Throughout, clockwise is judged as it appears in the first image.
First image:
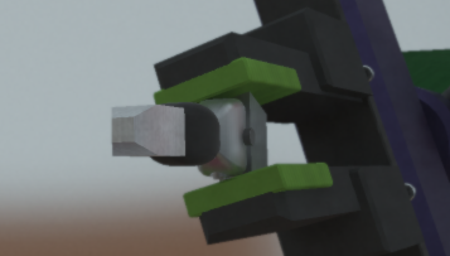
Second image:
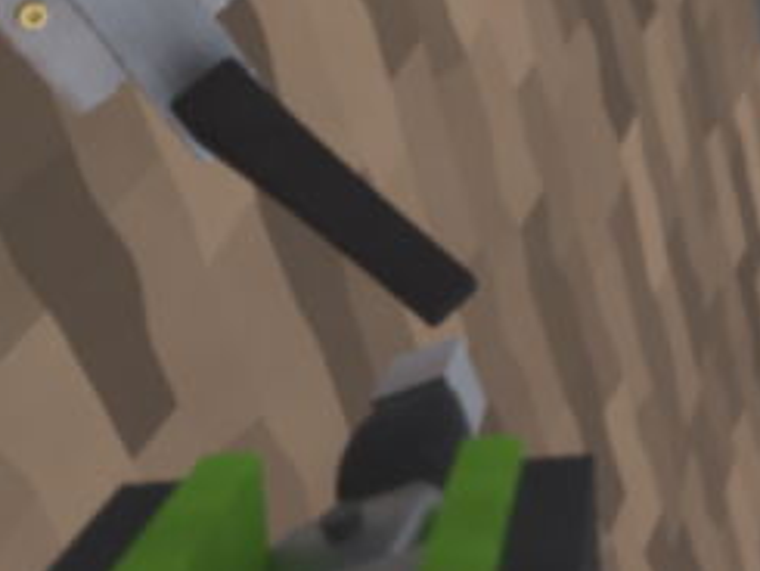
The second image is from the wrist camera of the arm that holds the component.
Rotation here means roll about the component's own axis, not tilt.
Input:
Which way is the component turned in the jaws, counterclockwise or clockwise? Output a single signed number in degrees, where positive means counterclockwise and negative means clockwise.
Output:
-16
